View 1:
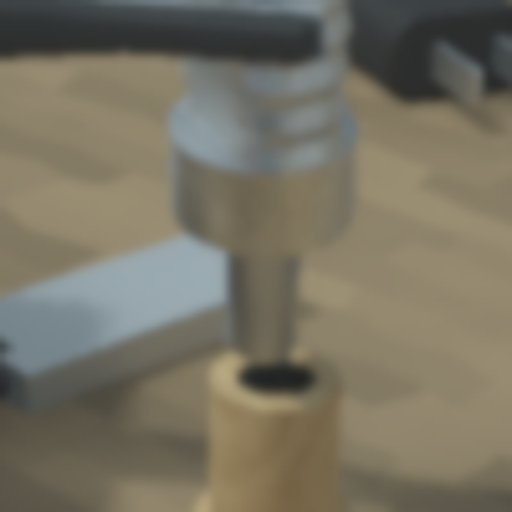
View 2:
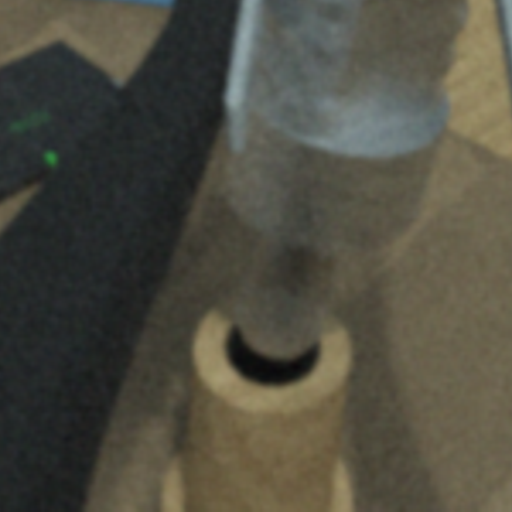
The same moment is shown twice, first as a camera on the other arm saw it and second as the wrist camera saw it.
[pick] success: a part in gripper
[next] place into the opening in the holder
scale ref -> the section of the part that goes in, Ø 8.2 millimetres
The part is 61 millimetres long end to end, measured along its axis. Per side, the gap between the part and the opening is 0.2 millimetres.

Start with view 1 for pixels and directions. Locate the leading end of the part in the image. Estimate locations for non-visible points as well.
(262, 345)

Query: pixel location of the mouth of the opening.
(276, 377)

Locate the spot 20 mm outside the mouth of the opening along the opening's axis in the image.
(279, 213)

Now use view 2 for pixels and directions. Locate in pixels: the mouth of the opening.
(272, 347)

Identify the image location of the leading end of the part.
(277, 327)

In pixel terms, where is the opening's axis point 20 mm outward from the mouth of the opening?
(290, 174)

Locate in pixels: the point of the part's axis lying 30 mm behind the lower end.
(349, 58)

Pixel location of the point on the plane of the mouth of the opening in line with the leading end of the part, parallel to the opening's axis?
(273, 360)

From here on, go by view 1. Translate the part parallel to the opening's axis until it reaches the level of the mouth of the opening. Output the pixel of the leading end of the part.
(262, 377)

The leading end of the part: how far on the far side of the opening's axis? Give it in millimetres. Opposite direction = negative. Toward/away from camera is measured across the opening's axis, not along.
-0.1

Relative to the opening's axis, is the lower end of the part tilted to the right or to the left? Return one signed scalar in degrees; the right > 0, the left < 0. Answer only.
0

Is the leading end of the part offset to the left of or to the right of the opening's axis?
Left

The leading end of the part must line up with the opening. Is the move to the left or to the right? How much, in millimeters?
Right, 1.6 mm

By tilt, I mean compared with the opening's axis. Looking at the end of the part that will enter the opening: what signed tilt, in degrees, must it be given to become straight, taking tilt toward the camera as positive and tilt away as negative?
7°

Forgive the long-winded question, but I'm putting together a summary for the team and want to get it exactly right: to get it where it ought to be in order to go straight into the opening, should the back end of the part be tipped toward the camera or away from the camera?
Away

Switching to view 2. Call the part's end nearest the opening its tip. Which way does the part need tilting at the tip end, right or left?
Right

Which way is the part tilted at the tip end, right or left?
Left
